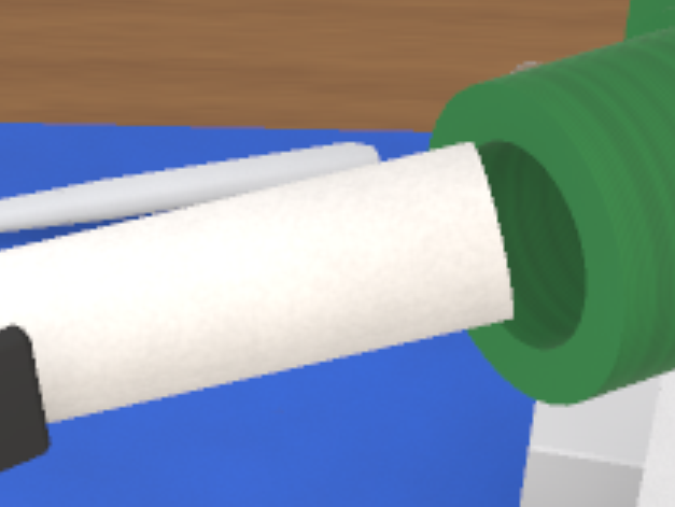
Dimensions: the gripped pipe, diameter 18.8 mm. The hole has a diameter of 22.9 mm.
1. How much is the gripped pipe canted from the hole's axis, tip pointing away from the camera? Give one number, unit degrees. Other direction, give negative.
-26
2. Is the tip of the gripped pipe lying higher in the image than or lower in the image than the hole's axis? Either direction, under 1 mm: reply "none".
Higher
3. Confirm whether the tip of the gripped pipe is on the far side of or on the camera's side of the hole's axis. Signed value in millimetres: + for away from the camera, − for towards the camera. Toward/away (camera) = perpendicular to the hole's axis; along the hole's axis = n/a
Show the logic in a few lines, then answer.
Tip at (490, 230), hole at (519, 245)
Gap along the axis ≈ 5.4 mm
Pushed straight in, it lands at (534, 216)
Its miss has a component of 23.5 px towards the camera
Scale that way ≈ 5.12 px/mm
Offset = 23.5 / 5.12 = 4.6 mm
Answer: -4.6
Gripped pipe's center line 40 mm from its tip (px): (112, 316)
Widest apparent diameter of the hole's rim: 216 px
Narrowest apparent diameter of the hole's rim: 115 px
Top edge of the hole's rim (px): (486, 142)
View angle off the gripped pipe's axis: 85°
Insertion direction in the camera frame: [0.90, -0.27, 0.34]
